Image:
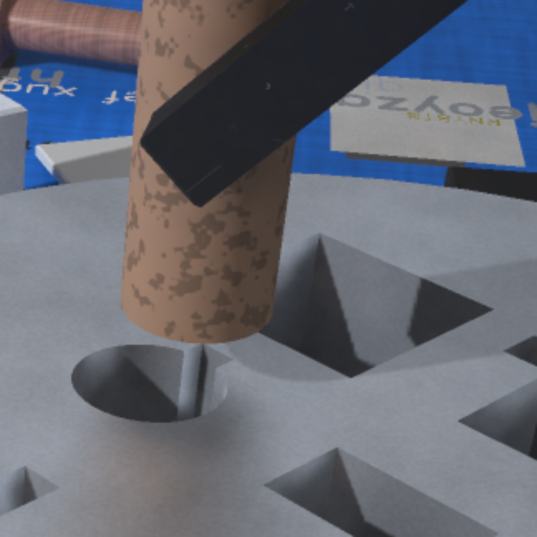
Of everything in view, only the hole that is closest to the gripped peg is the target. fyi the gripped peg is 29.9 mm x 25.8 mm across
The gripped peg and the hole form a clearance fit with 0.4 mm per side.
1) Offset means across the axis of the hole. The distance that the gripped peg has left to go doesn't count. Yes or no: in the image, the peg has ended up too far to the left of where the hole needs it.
No
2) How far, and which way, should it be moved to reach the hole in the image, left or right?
7 mm left
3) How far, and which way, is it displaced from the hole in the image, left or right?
7 mm right
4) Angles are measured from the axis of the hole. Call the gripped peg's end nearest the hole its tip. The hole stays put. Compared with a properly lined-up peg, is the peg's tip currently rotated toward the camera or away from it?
The tip is rotated 3° away from the camera.
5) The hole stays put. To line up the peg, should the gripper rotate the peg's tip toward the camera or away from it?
Rotate the tip 3° toward the camera.
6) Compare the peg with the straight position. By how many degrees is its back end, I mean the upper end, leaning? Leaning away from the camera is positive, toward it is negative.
-3°
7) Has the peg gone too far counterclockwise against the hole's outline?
Yes
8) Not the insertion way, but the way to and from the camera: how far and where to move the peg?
8 mm closer to the camera
